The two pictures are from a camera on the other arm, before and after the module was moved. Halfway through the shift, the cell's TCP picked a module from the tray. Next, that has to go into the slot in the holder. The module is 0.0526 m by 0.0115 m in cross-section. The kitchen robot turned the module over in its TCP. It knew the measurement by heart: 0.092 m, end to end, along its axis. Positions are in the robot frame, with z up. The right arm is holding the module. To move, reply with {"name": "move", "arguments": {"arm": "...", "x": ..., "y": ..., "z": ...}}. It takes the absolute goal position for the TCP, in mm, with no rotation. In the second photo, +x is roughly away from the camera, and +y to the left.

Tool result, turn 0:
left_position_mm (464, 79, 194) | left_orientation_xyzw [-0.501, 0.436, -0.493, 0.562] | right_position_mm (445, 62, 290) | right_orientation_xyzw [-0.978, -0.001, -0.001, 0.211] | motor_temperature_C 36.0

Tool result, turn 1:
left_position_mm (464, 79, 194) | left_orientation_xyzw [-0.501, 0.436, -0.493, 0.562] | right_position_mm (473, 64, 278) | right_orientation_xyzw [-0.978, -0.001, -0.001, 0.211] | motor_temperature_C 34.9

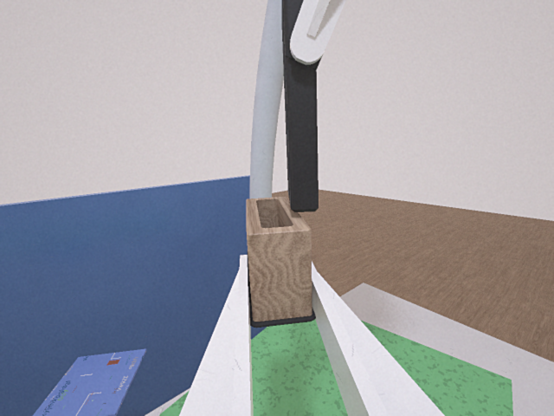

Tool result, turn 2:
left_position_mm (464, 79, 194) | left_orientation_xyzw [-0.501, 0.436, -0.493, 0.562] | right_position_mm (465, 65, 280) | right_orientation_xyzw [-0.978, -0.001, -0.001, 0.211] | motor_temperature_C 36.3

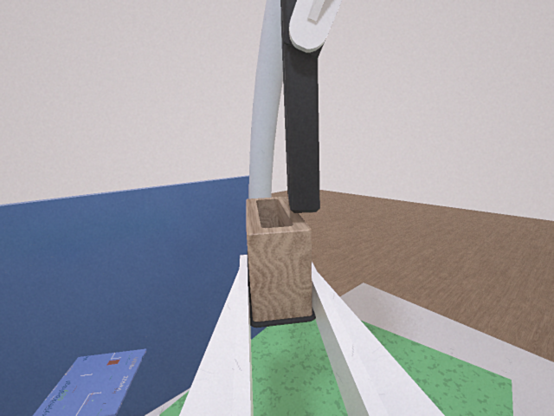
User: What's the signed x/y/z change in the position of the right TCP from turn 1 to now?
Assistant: (-8, 1, 2)
